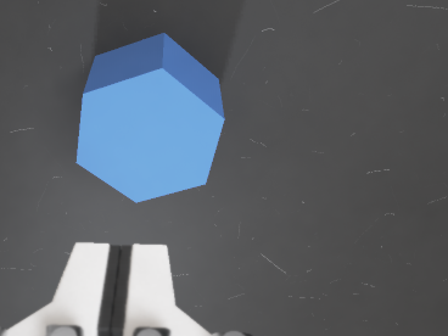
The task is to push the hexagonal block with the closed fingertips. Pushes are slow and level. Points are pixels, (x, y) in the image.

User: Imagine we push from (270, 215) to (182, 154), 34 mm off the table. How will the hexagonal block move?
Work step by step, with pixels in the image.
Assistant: In the image, it goes mostly left.
The center of mass is at (149, 119). Projected to the push's height, it's at (148, 131).
The push's line passes through the center of mass.
Pushing left, through the center of mass, slides it with almost no turn.
Answer: It slides along with almost no turn.
